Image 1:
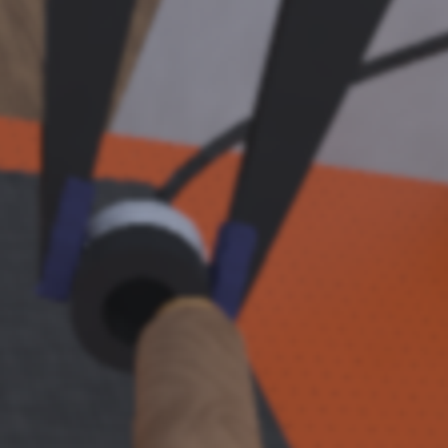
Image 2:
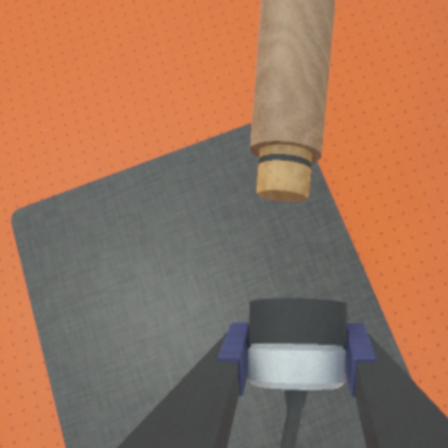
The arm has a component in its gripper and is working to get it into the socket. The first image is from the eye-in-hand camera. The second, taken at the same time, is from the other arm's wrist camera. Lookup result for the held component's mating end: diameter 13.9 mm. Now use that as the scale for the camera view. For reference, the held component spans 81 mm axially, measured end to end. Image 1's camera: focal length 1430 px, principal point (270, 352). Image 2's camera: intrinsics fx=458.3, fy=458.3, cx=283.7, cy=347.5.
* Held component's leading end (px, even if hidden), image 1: (190, 332)
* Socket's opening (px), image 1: (141, 312)
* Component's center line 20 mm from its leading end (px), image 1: (193, 377)
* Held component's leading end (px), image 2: (282, 196)
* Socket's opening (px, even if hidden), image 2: (298, 303)
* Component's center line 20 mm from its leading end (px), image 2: (288, 117)
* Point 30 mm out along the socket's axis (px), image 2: (301, 201)
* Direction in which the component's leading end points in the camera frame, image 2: [-0.08, 0.99, 0.11]
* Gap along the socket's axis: 27.2 mm
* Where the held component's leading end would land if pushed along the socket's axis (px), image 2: (279, 298)
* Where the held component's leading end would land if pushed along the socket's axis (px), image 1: (184, 265)
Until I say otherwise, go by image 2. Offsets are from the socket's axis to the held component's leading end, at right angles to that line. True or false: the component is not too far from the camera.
True
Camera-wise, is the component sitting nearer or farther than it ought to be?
nearer
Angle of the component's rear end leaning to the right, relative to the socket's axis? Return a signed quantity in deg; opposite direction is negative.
3
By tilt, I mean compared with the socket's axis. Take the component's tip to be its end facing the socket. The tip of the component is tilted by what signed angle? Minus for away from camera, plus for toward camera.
-7°
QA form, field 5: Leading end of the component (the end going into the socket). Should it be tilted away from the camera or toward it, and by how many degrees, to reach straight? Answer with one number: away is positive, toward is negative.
-7°
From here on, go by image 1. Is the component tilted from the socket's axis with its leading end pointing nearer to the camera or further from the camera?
Further
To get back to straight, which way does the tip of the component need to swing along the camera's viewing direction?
Toward the camera
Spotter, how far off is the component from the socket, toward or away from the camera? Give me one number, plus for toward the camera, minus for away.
+9.8 mm
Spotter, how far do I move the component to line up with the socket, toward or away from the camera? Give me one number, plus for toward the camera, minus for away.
-9.8 mm
